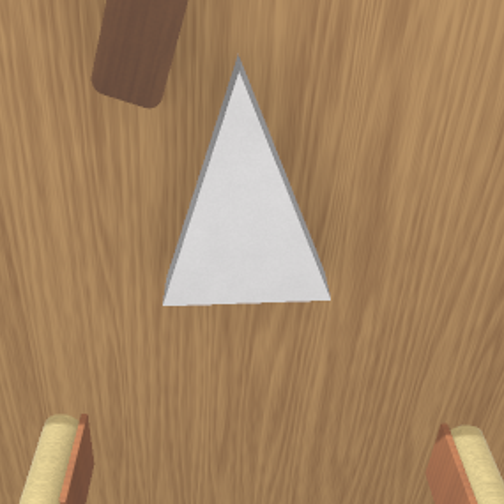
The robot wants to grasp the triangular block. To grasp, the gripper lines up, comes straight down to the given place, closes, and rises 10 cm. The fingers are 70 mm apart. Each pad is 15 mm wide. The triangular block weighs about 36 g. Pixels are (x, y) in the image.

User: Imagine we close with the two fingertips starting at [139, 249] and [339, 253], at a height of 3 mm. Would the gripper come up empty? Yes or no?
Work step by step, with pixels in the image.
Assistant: Way in: clear.
The fingers overlap it by 16 mm from their tips.
Width at the pads: 54 mm
Once gripped, the pads press on it about 20° from head-on.
Weight: about 36 g
Center of mass: [243, 223], 14 mm horizontally from the middle of where it's gripped
The pads can hold that.
Answer: No
